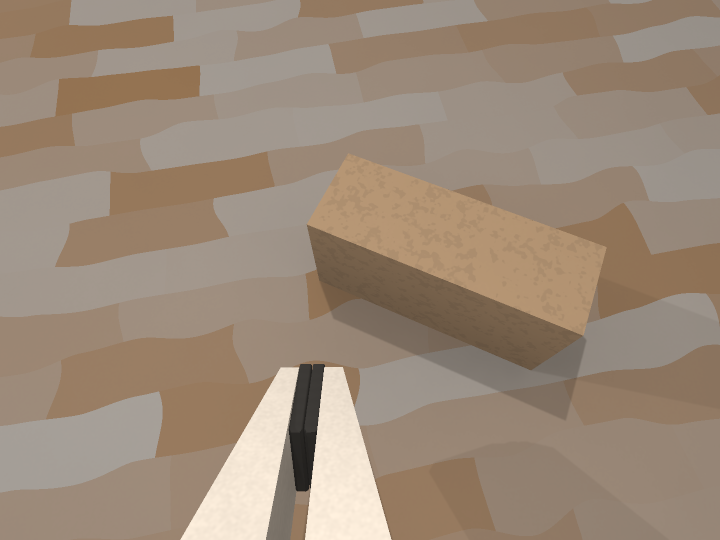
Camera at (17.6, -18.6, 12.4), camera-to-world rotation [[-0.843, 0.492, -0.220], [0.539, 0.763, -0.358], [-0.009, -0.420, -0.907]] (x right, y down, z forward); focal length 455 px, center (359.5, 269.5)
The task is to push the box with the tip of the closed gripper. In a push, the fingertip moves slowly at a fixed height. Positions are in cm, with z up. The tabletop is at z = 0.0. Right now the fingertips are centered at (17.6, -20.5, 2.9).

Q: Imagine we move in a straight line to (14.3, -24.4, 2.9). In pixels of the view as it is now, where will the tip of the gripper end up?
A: (350, 191)

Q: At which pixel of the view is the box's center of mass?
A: (443, 266)

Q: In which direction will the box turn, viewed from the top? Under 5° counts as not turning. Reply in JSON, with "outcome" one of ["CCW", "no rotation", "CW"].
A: {"outcome": "CW"}

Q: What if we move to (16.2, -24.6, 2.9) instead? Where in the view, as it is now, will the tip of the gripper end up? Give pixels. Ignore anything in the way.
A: (279, 220)

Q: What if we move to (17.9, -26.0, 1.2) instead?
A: (213, 242)

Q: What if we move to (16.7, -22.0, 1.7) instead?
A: (321, 328)
